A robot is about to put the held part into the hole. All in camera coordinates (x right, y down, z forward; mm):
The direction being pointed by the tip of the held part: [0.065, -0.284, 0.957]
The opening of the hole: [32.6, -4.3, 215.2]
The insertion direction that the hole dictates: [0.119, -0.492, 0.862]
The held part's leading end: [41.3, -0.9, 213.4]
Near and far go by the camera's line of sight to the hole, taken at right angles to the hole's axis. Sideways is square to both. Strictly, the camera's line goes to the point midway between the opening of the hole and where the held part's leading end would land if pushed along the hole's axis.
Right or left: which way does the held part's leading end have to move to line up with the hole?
Left
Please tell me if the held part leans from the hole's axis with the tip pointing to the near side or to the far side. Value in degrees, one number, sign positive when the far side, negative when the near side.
13
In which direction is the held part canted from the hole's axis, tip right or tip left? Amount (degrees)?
5° left
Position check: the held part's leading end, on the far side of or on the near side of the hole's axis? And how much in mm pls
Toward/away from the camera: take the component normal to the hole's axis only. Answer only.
3.3 mm to the far side
